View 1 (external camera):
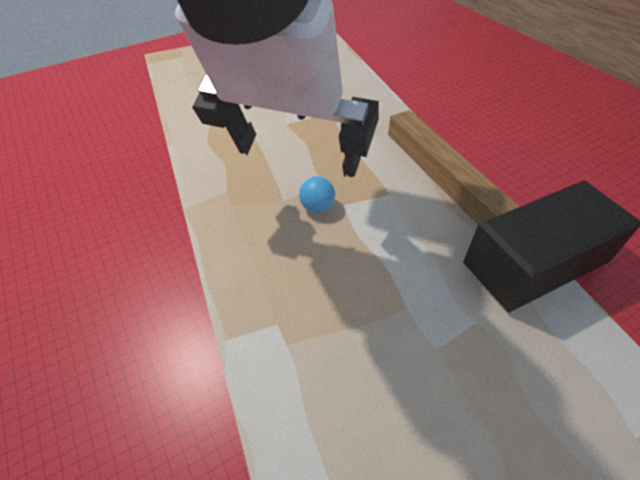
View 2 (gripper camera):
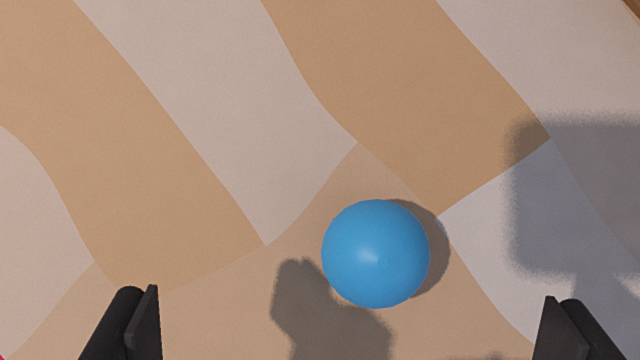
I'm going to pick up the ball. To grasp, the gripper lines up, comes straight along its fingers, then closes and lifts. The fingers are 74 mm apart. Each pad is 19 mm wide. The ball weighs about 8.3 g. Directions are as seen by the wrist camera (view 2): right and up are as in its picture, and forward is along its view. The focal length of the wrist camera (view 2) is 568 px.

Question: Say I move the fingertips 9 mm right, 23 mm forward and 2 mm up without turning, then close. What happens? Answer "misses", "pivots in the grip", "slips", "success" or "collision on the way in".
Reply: misses

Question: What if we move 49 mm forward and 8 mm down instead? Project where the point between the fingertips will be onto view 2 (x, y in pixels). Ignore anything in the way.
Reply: (341, 313)
